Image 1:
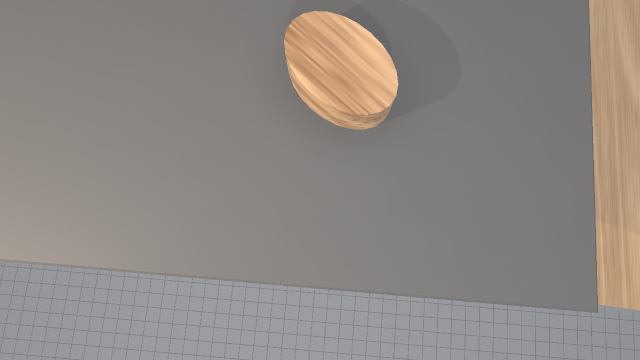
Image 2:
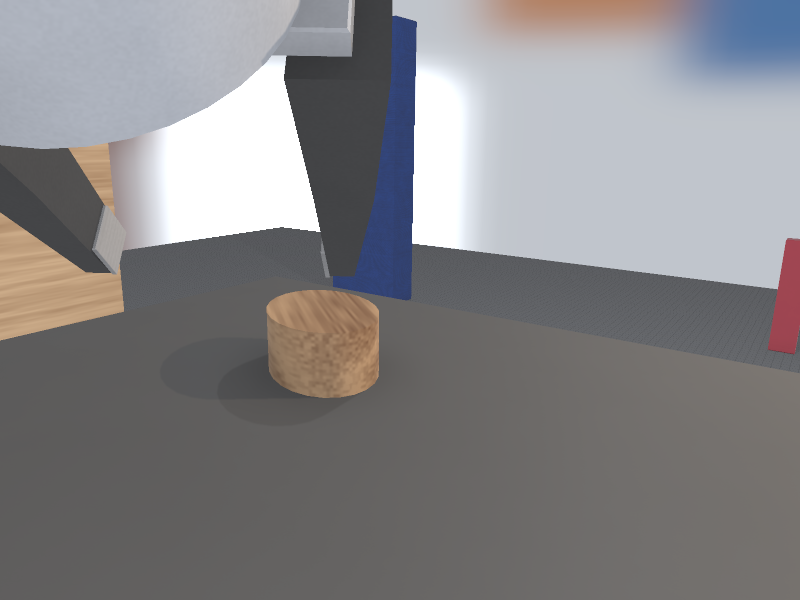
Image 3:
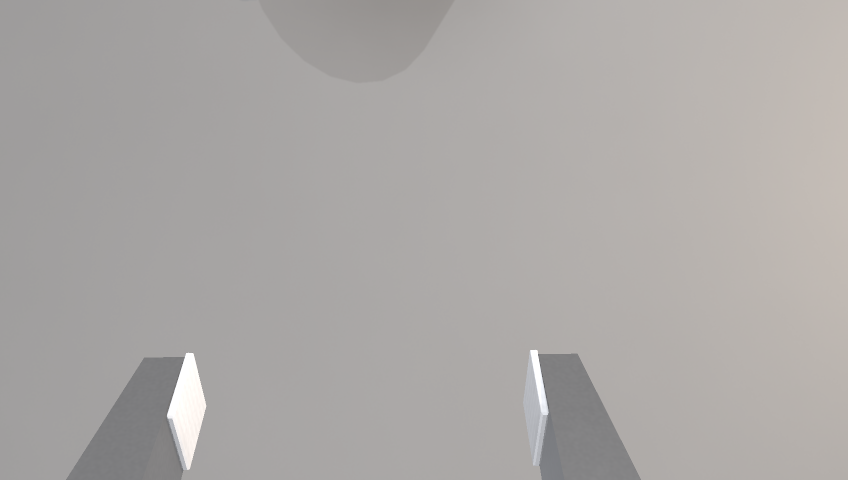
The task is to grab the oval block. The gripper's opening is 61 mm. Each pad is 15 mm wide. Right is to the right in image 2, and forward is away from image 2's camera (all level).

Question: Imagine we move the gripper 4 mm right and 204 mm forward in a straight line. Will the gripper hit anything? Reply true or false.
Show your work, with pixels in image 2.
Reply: Path of the gripper's tip: (224, 254) to (320, 194)
Height above the table: 107 mm to 107 mm
Nothing is in the way.
Answer: false
